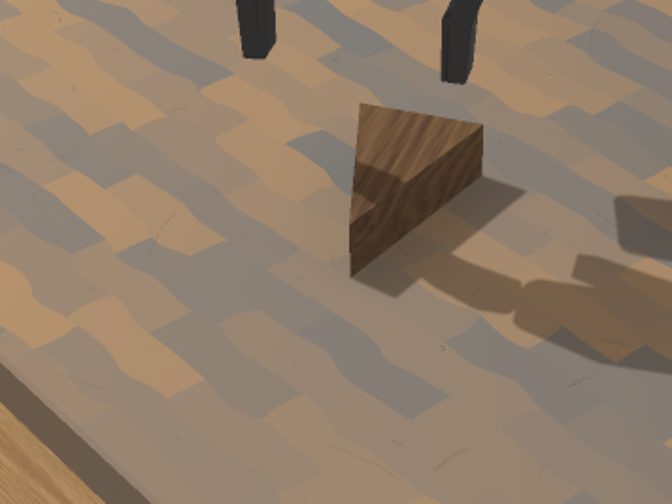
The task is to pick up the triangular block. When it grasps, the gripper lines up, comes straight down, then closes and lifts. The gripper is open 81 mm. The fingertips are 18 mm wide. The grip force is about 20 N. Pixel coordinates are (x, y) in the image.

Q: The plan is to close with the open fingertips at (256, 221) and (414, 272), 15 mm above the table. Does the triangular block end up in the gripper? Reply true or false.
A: true
